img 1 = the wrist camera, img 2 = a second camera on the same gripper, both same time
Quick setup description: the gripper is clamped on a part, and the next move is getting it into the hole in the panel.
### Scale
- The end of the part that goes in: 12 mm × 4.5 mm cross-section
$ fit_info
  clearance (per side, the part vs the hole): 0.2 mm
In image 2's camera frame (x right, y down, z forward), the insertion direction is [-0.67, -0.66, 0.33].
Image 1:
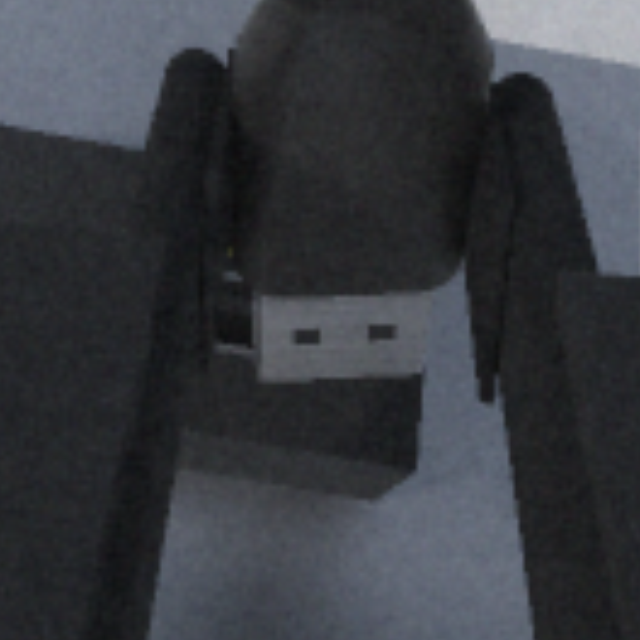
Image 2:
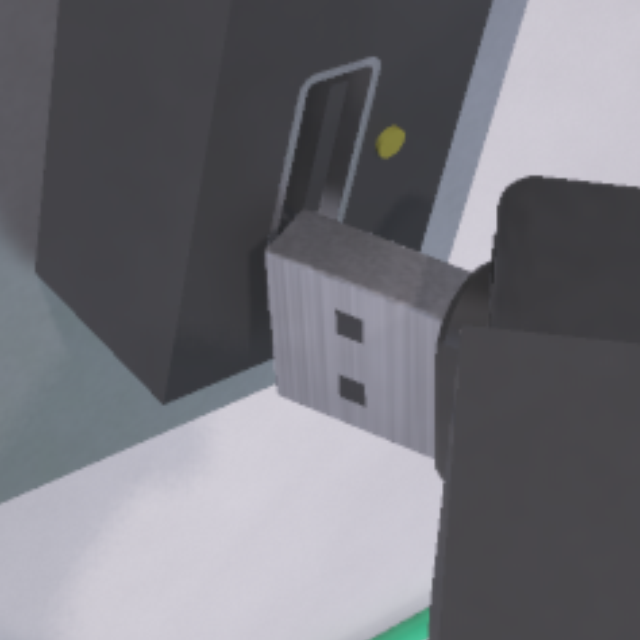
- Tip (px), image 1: [336, 353]
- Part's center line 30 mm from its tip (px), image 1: [361, 77]
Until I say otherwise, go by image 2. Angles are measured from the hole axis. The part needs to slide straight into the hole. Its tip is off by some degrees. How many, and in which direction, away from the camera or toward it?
5.3 degrees, toward the camera.
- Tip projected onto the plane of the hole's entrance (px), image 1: [330, 359]
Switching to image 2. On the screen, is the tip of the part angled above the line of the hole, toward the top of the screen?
No
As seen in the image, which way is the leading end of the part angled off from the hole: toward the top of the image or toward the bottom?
bottom
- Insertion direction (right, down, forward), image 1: [-0.11, 0.47, 0.87]
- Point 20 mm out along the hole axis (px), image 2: [554, 377]
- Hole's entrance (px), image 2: [321, 162]
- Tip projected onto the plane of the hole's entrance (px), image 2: [268, 285]
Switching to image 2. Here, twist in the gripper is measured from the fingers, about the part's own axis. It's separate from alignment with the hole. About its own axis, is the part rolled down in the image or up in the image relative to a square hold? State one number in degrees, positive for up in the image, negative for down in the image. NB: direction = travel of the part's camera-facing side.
-9.3
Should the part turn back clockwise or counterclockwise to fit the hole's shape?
clockwise
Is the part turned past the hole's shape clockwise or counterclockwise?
counterclockwise
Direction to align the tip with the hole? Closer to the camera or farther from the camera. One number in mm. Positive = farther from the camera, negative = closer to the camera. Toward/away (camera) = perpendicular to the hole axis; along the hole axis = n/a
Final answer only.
-4.8
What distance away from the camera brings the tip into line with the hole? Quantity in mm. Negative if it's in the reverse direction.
-4.8
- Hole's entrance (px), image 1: [221, 310]
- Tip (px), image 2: [287, 303]
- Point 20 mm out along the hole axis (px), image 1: [268, 229]
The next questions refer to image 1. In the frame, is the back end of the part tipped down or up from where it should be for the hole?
up
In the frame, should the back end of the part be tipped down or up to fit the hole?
down
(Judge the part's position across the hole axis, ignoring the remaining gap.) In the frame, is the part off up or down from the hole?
down
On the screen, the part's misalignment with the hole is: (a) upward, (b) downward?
(b) downward
